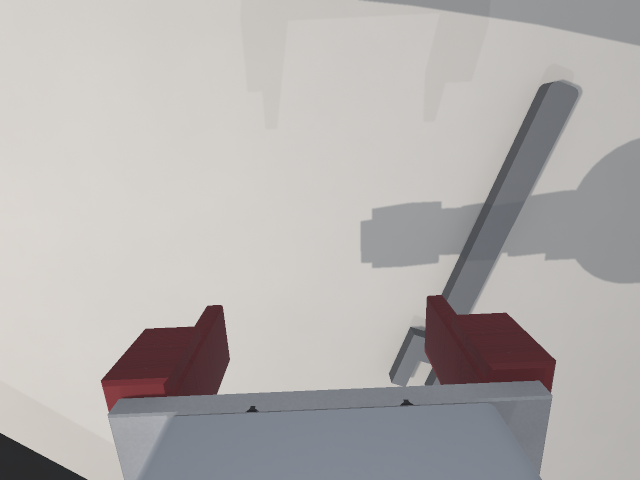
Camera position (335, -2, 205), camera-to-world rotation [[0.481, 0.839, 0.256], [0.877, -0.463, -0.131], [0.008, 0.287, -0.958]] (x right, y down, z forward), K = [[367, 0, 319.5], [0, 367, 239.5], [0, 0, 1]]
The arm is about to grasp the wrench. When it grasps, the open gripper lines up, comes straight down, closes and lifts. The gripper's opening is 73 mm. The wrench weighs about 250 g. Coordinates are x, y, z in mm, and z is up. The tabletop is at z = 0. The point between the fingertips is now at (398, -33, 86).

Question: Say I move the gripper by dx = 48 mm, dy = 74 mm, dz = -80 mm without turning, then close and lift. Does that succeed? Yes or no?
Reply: Yes

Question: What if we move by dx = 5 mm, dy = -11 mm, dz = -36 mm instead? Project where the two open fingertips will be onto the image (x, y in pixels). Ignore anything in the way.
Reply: (230, 310) and (385, 304)

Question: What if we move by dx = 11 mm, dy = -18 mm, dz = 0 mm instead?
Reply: (203, 375) and (394, 367)

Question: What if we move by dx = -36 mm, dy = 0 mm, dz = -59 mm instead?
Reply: (215, 214) and (362, 208)

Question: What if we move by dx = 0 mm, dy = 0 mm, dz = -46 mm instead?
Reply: (248, 283) and (398, 276)

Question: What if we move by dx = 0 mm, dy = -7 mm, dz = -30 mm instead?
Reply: (229, 304) and (393, 297)

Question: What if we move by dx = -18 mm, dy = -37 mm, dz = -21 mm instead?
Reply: (141, 313) and (314, 305)

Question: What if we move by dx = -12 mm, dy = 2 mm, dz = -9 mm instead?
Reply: (218, 294) and (410, 286)
